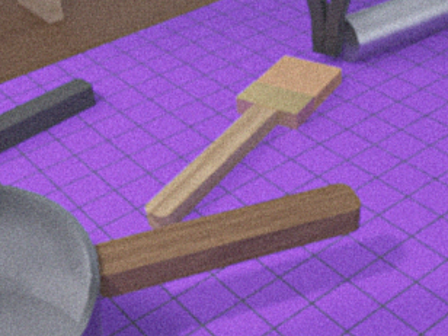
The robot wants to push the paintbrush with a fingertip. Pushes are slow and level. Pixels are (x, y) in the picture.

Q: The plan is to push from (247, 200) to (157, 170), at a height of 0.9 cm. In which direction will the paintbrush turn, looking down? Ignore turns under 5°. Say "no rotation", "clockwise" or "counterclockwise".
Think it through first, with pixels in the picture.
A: In the picture, it goes mostly left.
The center of mass is at (261, 118).
The push's line passes below the center of mass.
Pushing left, below the center of mass, turns it clockwise.
Answer: clockwise
